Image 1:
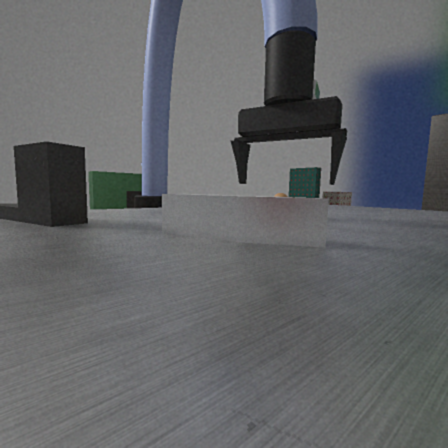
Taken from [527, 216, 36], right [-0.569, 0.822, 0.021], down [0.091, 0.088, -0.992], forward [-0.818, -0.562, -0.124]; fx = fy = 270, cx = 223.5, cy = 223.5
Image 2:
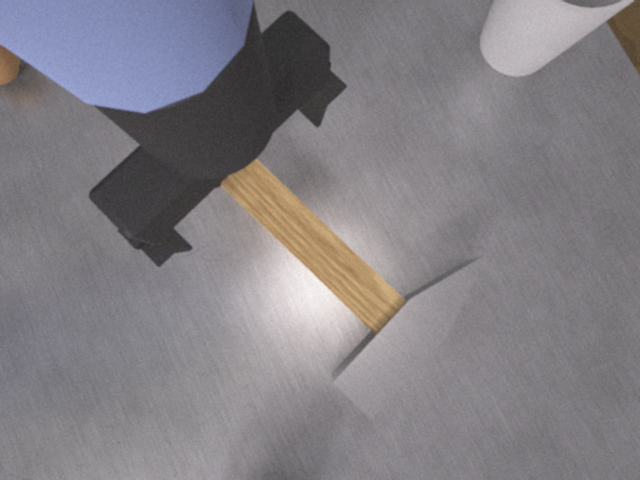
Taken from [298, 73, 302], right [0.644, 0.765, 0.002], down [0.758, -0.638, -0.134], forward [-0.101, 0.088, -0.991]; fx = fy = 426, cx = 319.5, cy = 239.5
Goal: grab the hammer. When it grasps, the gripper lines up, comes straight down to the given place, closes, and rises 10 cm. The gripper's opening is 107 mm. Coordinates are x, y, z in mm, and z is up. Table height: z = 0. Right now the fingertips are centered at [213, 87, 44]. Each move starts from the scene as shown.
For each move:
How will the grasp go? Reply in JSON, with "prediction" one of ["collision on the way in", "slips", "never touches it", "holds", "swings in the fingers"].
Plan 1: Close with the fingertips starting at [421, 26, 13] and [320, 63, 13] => {"prediction": "slips"}
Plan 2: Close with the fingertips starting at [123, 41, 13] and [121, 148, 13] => {"prediction": "never touches it"}
